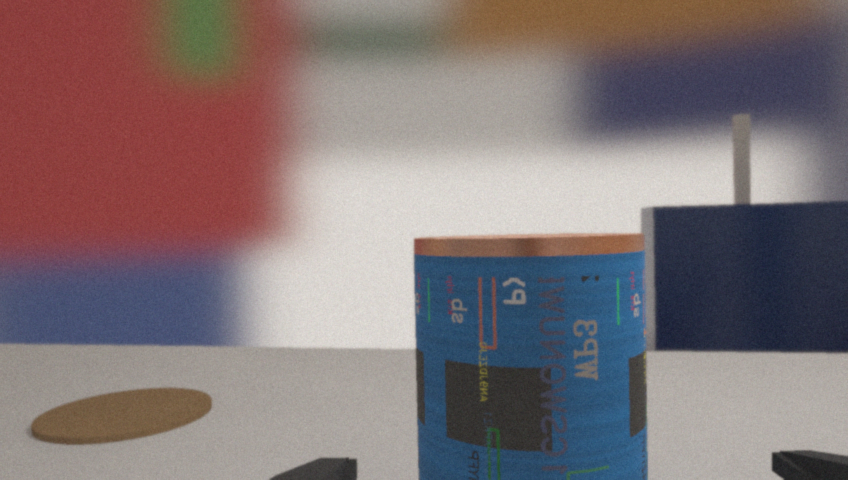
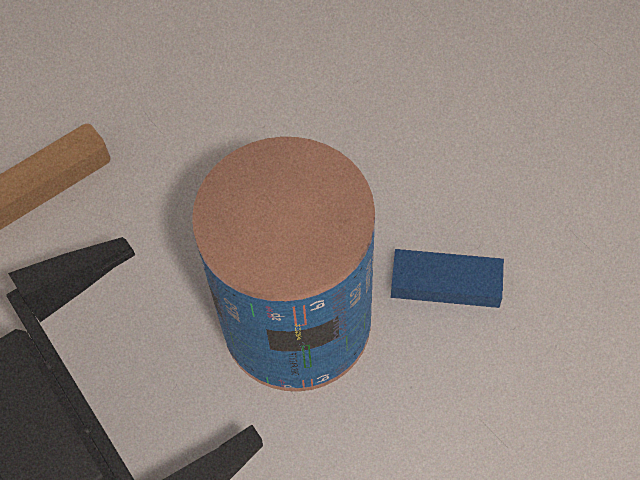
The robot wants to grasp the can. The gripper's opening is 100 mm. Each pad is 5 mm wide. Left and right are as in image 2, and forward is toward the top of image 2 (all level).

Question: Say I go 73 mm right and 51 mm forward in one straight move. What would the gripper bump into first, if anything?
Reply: The can
